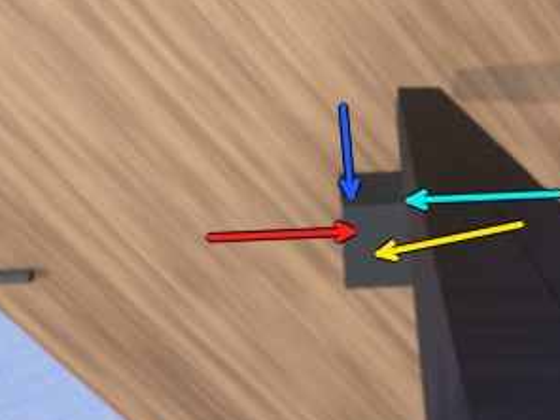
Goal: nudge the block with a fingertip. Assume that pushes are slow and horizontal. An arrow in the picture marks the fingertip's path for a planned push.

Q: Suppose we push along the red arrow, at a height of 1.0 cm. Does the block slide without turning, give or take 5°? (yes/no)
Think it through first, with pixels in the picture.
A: The push goes from (209, 237) to (352, 231).
In the picture, it goes mostly right.
The center of mass is at (382, 227).
The push's line passes through the center of mass.
Pushing right, through the center of mass, slides it with almost no turn.
Answer: yes
